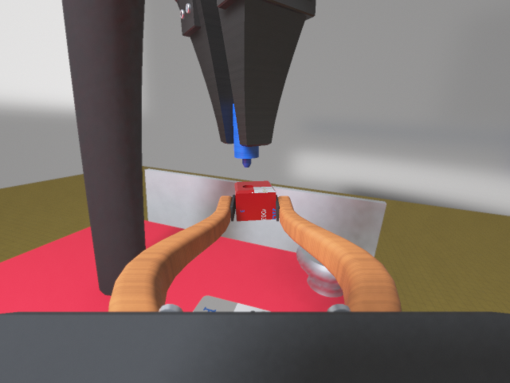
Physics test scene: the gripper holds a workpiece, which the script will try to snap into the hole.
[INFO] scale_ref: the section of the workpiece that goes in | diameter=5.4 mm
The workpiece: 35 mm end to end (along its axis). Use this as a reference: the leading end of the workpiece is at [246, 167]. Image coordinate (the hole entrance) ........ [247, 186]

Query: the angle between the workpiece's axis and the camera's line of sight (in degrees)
79°
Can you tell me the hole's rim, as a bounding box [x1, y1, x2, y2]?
[242, 184, 253, 187]
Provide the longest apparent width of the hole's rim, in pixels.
11 px
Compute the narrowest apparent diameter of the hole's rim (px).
3 px
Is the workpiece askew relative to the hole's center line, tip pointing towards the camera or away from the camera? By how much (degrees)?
0°
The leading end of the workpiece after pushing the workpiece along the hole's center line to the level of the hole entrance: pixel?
[247, 181]
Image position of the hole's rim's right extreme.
[253, 186]
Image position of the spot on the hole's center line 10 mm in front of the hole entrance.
[247, 168]
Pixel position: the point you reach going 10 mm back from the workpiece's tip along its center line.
[246, 149]
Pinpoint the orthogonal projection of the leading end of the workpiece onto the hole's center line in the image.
[247, 170]
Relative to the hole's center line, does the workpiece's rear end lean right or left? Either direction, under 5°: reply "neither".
neither
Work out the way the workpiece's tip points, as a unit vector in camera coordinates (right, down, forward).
[0.01, 0.96, 0.29]
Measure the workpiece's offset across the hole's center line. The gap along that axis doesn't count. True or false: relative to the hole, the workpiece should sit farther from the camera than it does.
False
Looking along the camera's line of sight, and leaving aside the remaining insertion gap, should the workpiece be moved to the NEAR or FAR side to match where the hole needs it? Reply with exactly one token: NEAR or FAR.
NEAR
